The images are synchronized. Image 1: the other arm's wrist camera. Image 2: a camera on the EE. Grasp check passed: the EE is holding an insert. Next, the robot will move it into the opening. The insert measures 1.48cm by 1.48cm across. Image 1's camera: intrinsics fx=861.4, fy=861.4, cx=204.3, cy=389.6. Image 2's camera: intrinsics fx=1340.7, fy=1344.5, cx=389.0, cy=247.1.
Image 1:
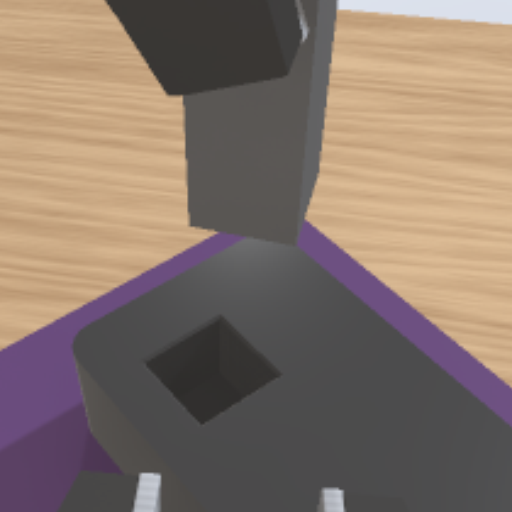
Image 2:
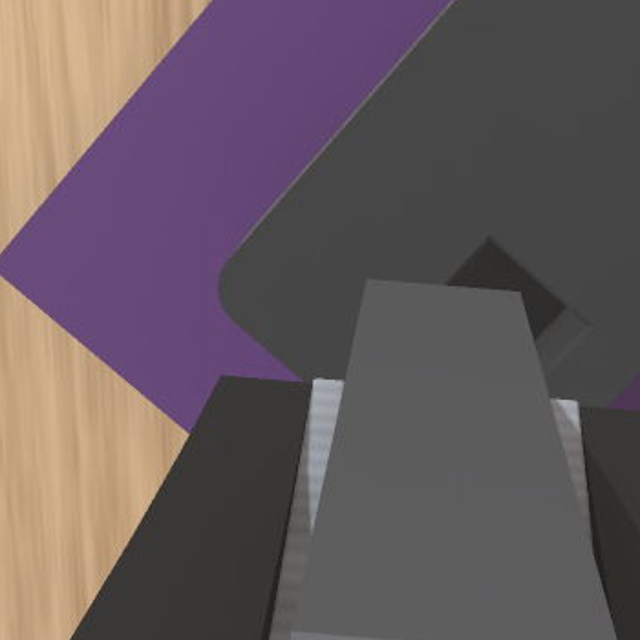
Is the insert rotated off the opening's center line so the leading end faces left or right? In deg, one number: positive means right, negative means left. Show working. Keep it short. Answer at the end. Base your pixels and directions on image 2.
Leading end at [436, 357]
50 mm back along its center line: [439, 586]
If it were straight, that would be at [429, 587]
The difference has a component of 9.9 px right
At about 16.37 px/mm, that's 9.9 / 16.37 = 0.6 mm
Its back end leans asin(0.6 / 50) = 1° that way, so its leading end points left
Answer: -1
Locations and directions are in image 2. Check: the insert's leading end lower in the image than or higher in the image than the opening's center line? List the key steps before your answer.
Leading end at [436, 357], opening at [494, 331]
Gap along the axis ≈ 30.1 mm
Pushed straight in, it lands at [438, 287]
Its miss has a component of 43.2 px up in the image
Scale that way ≈ 8.12 px/mm
Offset = 43.2 / 8.12 = 5.3 mm
Answer: higher
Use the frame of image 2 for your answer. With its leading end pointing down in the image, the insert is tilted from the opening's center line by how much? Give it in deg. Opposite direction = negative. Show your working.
Leading end at [436, 357]
50 mm back along its center line: [439, 586]
If it were straight, that would be at [429, 587]
The difference has a component of 1.2 px up in the image
At about 15.25 px/mm, that's 1.2 / 15.25 = 0.1 mm
Its back end leans asin(0.1 / 50) = 0° that way
Answer: 0
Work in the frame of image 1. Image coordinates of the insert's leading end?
[255, 202]
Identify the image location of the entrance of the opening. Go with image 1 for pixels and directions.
[210, 368]
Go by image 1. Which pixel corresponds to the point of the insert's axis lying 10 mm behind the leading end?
[257, 143]
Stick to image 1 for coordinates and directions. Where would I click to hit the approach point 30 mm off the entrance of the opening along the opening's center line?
[208, 231]
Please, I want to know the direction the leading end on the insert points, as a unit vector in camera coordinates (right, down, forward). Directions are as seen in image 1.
[0.02, 0.59, 0.81]
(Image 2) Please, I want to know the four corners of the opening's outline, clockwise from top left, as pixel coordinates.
[490, 240], [587, 326], [499, 419], [402, 335]
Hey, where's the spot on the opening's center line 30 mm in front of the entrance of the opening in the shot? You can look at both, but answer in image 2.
[505, 410]
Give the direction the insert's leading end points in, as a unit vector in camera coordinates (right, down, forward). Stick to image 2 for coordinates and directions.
[0.03, -0.20, 0.98]
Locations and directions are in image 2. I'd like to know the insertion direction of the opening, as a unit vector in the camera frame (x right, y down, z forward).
[0.04, -0.20, 0.98]
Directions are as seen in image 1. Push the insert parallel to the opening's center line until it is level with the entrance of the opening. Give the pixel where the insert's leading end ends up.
[249, 341]
